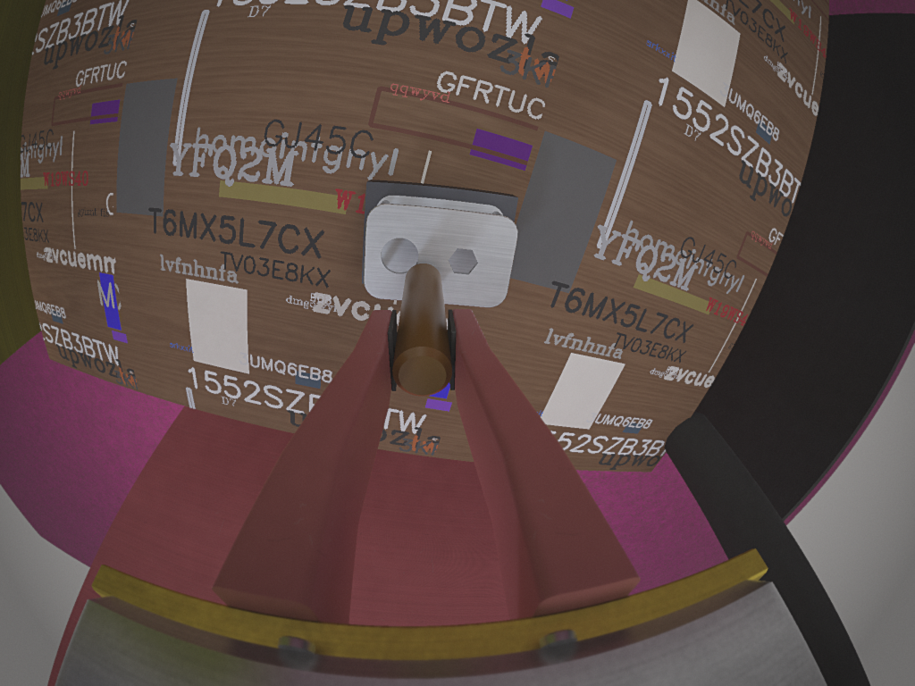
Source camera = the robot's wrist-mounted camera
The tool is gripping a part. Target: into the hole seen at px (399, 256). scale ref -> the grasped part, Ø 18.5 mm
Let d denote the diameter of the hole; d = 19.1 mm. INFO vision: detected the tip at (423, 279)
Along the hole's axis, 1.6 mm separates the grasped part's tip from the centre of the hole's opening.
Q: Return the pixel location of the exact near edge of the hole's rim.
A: (401, 238)
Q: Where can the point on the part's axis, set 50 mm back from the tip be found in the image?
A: (422, 322)
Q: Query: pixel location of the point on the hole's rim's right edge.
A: (418, 258)
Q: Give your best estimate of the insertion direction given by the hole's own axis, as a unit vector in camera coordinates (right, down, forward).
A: [-0.08, -0.49, 0.87]
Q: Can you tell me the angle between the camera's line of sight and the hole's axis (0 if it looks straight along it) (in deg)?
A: 17°
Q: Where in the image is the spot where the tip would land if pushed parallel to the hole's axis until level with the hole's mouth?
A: (423, 278)
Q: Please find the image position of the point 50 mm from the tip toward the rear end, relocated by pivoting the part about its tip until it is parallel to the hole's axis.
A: (422, 322)
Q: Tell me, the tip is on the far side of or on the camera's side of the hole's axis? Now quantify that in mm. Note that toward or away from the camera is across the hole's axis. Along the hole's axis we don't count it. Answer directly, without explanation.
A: far side, 10.5 mm
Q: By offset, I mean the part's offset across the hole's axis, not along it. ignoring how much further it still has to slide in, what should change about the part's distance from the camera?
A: make it closer
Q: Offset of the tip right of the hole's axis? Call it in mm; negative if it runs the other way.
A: 13.3
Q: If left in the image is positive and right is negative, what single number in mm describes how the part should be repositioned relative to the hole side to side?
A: +13.3 mm
